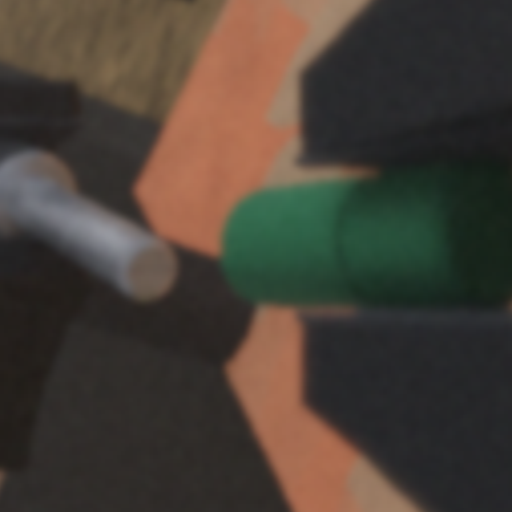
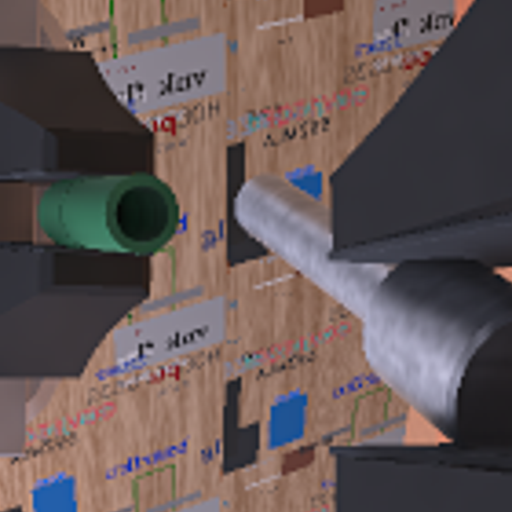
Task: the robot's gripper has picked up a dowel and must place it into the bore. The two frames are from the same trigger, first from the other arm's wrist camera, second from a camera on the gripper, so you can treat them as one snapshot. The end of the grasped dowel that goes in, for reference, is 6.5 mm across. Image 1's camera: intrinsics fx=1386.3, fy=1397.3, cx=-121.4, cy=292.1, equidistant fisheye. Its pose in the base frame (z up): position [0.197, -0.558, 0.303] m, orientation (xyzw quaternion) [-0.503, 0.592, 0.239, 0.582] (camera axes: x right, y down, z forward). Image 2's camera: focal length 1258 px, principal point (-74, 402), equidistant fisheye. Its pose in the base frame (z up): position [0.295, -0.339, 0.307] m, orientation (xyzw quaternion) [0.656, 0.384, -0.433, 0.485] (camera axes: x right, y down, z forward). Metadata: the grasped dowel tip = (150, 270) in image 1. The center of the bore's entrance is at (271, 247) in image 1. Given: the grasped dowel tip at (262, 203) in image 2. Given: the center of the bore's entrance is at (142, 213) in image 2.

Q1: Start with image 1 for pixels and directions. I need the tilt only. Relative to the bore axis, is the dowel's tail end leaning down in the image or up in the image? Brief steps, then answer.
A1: Tip at (150, 270)
30 mm back along its center line: (41, 207)
If it were straight, that would be at (46, 274)
The difference has a component of 67.2 px up in the image
At about 8.44 px/mm, that's 67.2 / 8.44 = 8.0 mm
Its tail end leans asin(8.0 / 30) = 15° that way, so its tip points down in the image
So: Up
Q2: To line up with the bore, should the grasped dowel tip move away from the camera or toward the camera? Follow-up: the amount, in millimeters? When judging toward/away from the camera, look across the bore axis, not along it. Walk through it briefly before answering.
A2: Image 1: tip at (150, 270), bore at (271, 247)
Image 2: tip at (262, 203), bore at (142, 213)
Let g be the gap along the axis, d the offset away from image 1's camera, and s the offset downward in image 1
s ≈ 1.6 mm
In image 1 it looks 12.3 mm out along the axis: 0.5 g - 0.87 d + 0.01 s = 12.3
In image 2 it looks 12.0 mm out along the axis: 0.36 g + 0.93 d + 0.07 s = 12.0
Solving: g = 28.0 mm, d = 2.0 mm
So: Toward, 2.0 mm
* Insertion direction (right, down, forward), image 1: [0.23, 0.00, -0.97]
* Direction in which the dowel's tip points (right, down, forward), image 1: [0.25, 0.26, -0.93]
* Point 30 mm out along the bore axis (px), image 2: (251, 217)
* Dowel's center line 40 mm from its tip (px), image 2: (472, 352)
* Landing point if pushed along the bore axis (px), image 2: (158, 202)
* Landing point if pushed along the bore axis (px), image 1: (293, 265)
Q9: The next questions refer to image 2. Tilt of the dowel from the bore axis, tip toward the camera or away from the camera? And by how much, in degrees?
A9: Away, 2 deg
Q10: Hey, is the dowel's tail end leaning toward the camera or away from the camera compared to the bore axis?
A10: Toward
